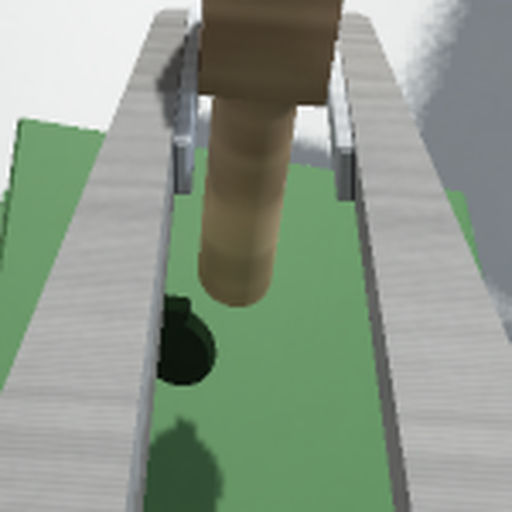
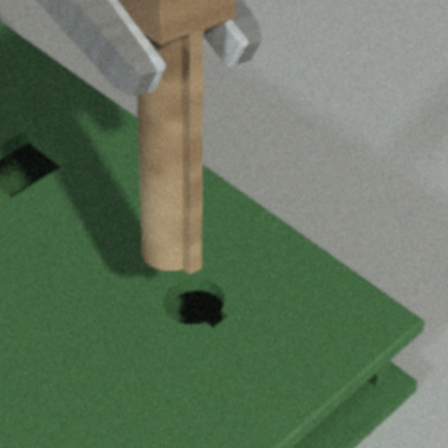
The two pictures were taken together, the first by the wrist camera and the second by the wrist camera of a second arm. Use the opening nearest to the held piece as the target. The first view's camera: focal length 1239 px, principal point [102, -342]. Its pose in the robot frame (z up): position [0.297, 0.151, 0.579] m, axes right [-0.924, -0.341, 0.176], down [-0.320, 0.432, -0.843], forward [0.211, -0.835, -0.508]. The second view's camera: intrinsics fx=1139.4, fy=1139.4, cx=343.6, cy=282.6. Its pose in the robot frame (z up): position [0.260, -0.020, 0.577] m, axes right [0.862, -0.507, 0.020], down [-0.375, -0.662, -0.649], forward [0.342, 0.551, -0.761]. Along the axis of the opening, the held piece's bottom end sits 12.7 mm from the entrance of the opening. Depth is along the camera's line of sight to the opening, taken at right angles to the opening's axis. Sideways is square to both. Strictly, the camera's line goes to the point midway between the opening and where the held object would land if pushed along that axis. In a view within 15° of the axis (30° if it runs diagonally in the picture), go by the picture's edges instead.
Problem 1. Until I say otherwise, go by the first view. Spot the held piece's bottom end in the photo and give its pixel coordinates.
[234, 270]

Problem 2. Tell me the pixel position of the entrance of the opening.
[176, 345]

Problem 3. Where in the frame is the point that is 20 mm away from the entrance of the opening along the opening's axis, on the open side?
[220, 225]

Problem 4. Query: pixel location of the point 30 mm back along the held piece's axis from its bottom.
[258, 72]

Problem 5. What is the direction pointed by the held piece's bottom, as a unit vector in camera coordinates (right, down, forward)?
[-0.01, 0.83, 0.56]

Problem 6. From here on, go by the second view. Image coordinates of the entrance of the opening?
[194, 301]

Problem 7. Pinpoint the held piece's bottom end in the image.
[171, 252]

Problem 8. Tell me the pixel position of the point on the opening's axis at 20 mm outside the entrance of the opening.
[181, 196]

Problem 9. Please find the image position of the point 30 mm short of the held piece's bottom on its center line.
[168, 36]

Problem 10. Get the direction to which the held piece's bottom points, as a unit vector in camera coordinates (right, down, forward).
[-0.09, 0.76, 0.64]

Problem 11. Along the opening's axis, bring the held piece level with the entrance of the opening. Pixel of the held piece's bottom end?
[180, 316]

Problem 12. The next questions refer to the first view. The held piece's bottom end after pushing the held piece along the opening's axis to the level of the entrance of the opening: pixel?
[206, 344]

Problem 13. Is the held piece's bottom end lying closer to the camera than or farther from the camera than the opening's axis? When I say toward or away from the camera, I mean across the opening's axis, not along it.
farther

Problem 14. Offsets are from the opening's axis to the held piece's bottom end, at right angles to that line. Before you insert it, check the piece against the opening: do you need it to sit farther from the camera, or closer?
Closer

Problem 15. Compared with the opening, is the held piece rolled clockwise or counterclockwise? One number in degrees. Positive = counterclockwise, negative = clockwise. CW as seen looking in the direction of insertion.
-2.4

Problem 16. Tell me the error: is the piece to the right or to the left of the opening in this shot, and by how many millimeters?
To the right, 2.7 millimeters

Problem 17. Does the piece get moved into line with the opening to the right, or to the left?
left

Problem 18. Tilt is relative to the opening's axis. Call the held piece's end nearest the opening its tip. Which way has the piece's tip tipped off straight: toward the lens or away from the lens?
Away from the lens, by 6.6°.

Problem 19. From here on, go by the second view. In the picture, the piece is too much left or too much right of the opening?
Too much left

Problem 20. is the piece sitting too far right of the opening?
no
